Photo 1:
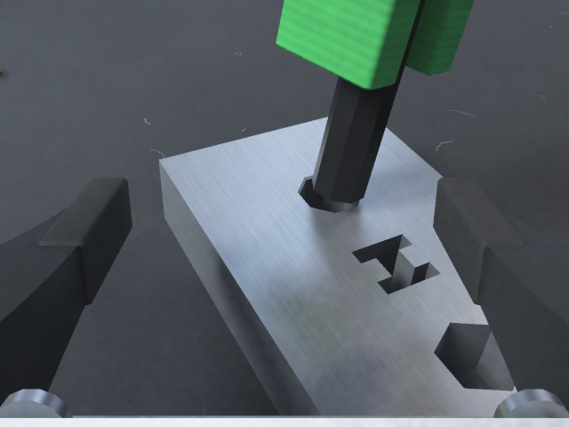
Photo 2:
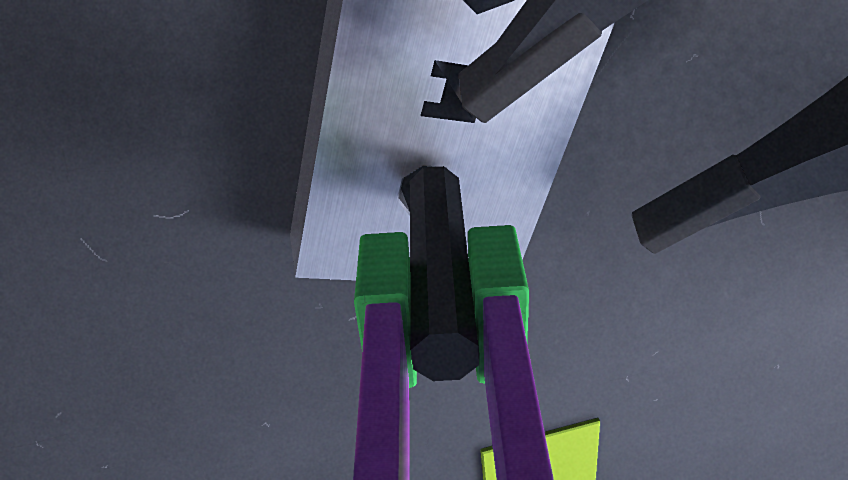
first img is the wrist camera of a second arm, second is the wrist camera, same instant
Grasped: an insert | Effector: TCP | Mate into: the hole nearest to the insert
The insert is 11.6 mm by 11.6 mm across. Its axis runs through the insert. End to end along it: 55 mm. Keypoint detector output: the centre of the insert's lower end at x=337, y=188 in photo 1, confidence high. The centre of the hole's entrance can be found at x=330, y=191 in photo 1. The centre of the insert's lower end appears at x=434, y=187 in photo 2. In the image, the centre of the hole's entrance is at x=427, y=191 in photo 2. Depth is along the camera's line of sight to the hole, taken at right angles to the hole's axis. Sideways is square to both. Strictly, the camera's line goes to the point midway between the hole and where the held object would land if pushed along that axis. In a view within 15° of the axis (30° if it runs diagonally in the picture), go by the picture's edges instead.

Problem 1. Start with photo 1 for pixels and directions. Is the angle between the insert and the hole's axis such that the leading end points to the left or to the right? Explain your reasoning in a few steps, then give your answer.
Leading end at x=337, y=188
20 mm back along its center line: x=360, y=107
If it were straight, that would be at x=347, y=112
The difference has a component of 12.4 px to the right
At about 4.83 px/mm, that's 12.4 / 4.83 = 2.6 mm
Its back end leans asin(2.6 / 20) = 7° that way, so its leading end points to the left
So: Left
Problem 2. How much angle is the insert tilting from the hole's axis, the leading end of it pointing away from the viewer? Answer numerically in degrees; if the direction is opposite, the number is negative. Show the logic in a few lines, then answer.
If it were straight, the insert would be seen about 52° from end-on
It's seen about 62° from end-on
Its back end leans 62 - 52 = 10° away from the viewer, so its leading end points toward the viewer
So: -10
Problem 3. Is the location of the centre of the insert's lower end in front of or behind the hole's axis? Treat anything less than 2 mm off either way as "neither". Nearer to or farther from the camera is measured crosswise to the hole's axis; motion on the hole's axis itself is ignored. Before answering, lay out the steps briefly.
Photo 1: leading end at x=337, y=188, hole at x=330, y=191
Photo 2: leading end at x=434, y=187, hole at x=427, y=191
Let g be the gap along the axis, d the offset away from photo 1's camera, and s the offset to the right in photo 1
s ≈ 1.6 mm
In photo 1 it looks 0.8 mm out along the axis: 0.79 g + 0.62 d = 0.8
In photo 2 it looks 1.9 mm across the axis (right is positive): -0.94 d - 0.34 s = 1.9
Solving: g = 3.1 mm, d = -2.6 mm
So: In front
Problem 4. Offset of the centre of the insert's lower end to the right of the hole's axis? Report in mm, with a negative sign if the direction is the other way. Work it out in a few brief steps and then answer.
Leading end at x=337, y=188, hole at x=330, y=191
Gap along the axis ≈ 3.1 mm
Pushed straight in, it lands at x=336, y=199
Its miss has a component of 6.7 px to the right
Scale that way ≈ 4.33 px/mm
Offset = 6.7 / 4.33 = 1.5 mm
So: 1.5
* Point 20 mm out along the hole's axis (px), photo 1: x=339, y=117
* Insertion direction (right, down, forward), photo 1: [-0.05, 0.75, 0.66]
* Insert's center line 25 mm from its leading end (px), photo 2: x=438, y=252
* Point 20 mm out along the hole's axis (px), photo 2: x=448, y=239
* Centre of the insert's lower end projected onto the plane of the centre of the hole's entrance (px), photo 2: x=431, y=181
